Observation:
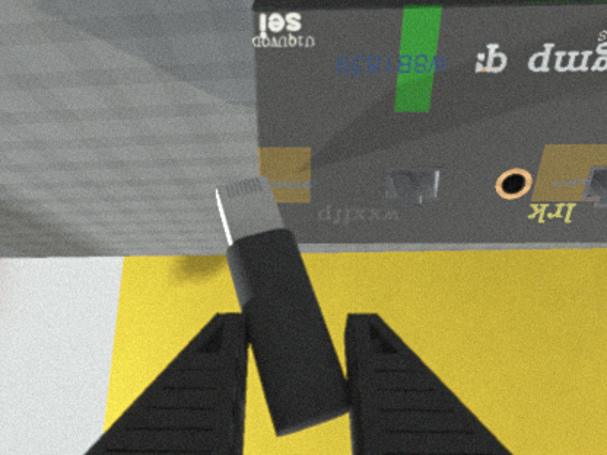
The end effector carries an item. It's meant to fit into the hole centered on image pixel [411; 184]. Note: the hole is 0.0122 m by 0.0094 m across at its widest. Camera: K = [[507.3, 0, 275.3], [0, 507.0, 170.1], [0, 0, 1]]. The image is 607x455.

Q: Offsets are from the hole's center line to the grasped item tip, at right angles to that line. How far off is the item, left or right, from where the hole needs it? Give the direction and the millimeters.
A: 39.4 mm left
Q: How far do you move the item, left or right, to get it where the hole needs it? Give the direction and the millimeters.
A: 39.4 mm right
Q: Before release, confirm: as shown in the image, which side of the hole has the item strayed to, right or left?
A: Left
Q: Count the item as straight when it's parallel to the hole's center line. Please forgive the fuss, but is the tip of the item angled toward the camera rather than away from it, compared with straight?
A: Yes
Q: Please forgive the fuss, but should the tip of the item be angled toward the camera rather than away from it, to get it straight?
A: No
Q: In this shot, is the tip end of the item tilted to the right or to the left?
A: It's tilted to the left.
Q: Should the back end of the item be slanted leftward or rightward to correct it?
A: It should be slanted leftward.
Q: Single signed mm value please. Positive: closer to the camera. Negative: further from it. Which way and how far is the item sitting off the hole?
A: 7.9
